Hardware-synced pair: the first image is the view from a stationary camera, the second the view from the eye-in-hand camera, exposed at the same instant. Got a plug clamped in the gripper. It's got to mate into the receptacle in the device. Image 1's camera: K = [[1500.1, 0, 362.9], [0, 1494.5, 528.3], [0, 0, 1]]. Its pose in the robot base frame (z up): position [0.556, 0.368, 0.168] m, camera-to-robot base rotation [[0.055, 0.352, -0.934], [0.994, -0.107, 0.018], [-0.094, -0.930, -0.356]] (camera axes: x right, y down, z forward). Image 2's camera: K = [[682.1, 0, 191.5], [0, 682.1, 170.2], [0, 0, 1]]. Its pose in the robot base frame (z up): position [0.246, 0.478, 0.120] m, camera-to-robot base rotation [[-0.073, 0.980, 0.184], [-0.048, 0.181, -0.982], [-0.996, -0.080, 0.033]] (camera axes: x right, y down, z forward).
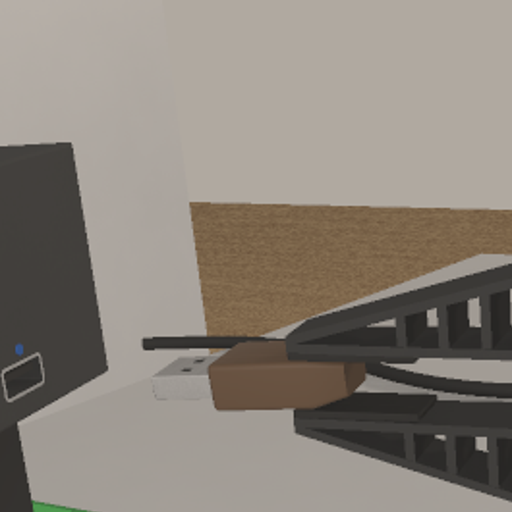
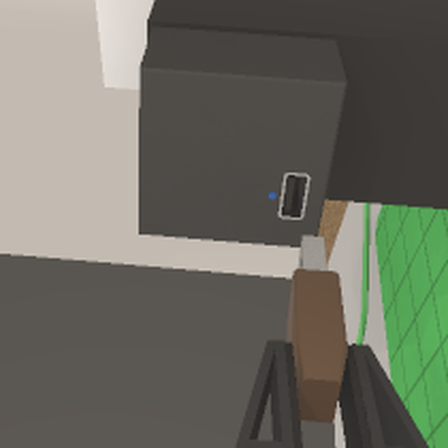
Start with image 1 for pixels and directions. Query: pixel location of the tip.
(167, 378)
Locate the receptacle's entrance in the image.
(23, 377)
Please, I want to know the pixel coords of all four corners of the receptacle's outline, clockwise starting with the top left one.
(2, 373), (38, 355), (43, 380), (7, 399)
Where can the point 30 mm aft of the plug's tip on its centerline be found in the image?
(319, 373)
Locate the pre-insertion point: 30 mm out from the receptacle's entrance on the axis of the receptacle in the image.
(167, 377)
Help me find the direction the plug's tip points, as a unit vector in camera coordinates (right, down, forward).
[-0.94, 0.00, 0.35]
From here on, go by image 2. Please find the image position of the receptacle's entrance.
(294, 196)
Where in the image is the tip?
(309, 258)
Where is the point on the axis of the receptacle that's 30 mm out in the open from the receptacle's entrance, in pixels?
(301, 278)
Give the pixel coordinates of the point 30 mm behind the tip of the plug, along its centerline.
(317, 369)
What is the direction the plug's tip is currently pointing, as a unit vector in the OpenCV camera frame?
[0.10, -0.54, 0.84]
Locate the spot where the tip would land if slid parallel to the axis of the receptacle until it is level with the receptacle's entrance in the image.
(301, 184)
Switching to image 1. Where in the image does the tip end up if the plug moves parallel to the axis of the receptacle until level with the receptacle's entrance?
(35, 378)
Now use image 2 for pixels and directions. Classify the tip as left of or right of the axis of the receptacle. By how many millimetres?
right, 2.1 mm
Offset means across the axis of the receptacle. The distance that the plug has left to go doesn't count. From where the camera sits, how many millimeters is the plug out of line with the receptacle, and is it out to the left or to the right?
2.1 mm, to the right
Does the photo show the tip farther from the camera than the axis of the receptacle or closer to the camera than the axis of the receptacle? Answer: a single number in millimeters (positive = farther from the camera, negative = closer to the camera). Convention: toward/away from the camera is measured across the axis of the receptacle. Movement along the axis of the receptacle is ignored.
-3.5
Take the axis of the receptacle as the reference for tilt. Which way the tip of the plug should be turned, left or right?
It should be turned to the left.
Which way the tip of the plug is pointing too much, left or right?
It points too much to the right.
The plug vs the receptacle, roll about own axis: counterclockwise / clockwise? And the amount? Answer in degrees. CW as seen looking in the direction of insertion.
counterclockwise, 2 degrees
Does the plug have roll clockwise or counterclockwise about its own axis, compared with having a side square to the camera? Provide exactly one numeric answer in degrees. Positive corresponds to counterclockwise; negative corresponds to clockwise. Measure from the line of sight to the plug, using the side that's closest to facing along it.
-9
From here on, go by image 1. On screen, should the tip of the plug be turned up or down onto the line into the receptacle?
up
